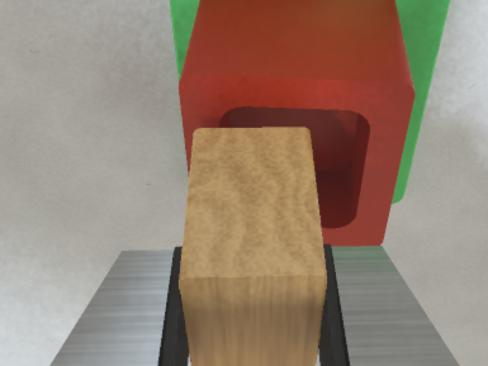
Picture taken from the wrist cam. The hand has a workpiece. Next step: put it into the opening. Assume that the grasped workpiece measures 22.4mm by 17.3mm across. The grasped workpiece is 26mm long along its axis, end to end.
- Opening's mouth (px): [292, 173]
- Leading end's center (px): [252, 179]
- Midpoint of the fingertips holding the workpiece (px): [253, 275]
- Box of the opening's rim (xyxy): [217, 105, 373, 229]
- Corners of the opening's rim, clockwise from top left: [217, 105], [373, 111], [354, 229], [225, 224]
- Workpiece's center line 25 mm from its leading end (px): [253, 323]
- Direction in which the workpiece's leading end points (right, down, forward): [-0.04, -0.65, 0.76]
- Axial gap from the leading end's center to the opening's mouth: 4 mm
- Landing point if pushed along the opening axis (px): [253, 162]

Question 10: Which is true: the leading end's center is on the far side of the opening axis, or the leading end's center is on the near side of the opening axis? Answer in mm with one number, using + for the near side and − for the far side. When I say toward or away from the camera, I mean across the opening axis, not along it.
2

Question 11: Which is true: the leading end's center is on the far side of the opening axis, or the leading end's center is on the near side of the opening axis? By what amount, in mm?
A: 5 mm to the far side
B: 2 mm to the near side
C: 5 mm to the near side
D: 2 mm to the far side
B

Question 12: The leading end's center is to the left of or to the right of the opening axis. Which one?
Left

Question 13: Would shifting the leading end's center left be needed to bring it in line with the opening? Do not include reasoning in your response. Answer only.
No

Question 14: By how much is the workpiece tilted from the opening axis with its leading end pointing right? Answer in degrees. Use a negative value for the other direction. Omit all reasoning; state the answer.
-4

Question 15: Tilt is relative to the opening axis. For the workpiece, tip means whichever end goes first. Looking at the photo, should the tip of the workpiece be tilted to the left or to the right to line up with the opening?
To the right.

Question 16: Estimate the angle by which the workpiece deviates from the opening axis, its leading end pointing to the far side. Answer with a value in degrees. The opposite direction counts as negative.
1
